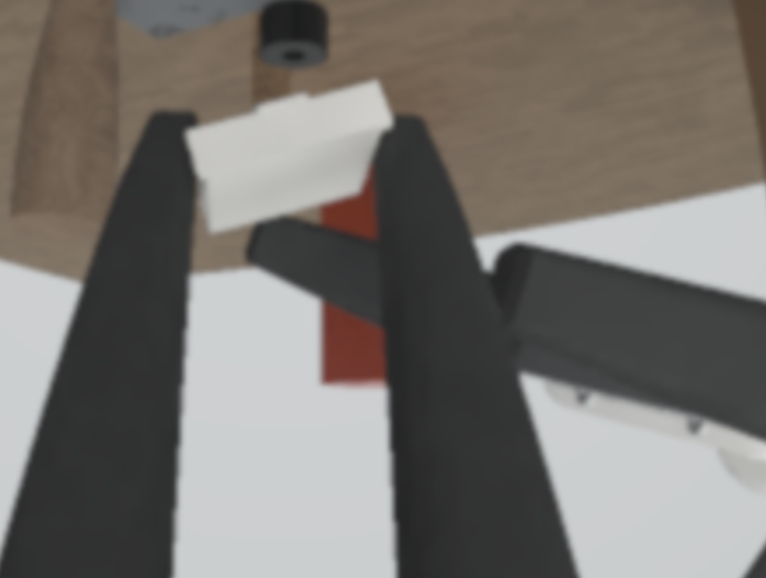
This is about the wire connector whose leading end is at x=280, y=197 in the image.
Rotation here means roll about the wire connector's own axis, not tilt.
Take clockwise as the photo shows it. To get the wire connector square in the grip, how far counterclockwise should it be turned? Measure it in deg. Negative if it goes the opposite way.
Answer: -18
